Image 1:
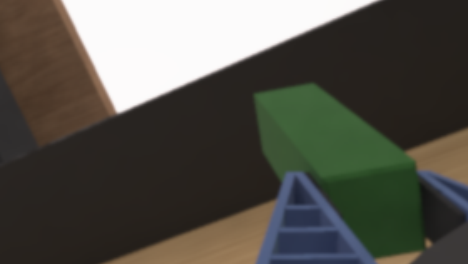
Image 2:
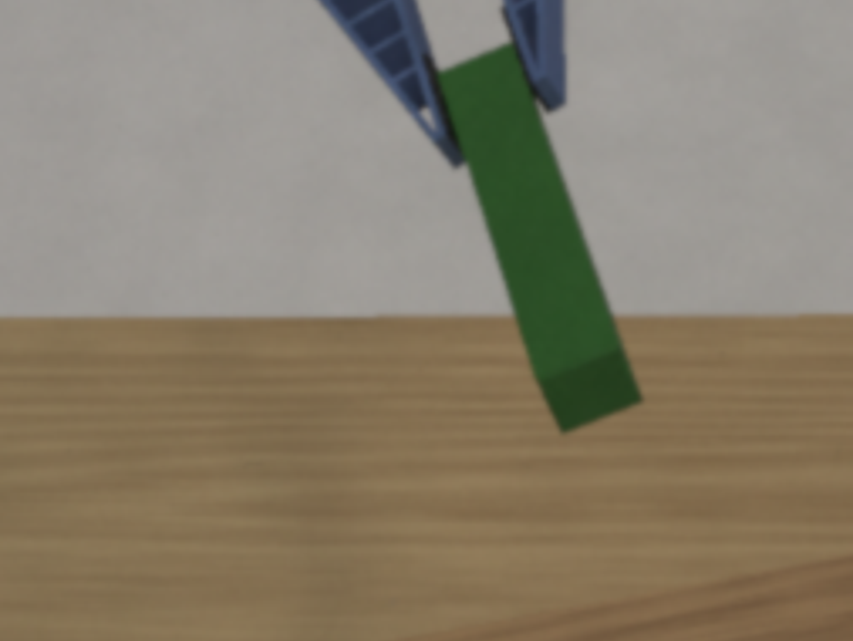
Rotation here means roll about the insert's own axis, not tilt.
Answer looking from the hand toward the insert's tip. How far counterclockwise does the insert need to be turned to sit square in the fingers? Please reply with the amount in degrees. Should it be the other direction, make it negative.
-10
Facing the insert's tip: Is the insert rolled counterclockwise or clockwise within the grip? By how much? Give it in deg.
Clockwise, 10°
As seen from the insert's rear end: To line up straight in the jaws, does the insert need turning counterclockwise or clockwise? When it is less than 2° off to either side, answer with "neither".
Clockwise
